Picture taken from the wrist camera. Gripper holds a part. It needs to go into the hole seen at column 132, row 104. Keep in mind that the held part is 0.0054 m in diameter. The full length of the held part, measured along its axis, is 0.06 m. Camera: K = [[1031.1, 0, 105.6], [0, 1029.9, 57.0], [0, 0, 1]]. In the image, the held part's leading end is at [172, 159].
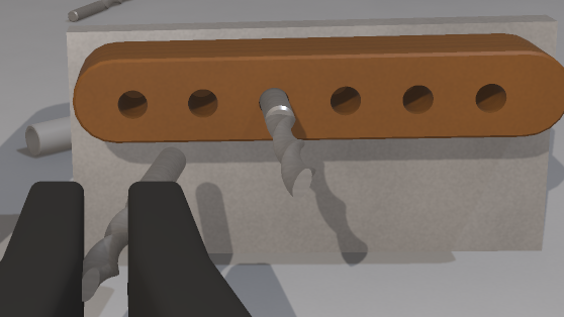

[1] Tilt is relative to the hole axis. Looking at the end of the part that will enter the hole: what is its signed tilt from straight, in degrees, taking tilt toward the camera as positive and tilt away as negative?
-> -2.1°
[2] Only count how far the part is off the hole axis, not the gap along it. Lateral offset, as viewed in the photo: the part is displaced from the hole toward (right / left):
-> Right
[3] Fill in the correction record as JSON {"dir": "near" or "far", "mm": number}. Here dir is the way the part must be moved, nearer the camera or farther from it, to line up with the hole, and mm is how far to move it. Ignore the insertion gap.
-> {"dir": "near", "mm": 8}
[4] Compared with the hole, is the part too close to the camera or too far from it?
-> Too far
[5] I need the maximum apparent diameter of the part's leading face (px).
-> 23 px
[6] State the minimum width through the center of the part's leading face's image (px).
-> 21 px
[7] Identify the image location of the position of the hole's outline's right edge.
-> [147, 105]
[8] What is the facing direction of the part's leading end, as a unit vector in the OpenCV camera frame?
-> [0.25, -0.19, 0.95]
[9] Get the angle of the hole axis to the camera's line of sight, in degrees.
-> 16.7 degrees
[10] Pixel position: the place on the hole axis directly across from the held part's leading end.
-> [130, 119]
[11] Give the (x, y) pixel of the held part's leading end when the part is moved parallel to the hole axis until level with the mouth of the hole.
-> [172, 143]
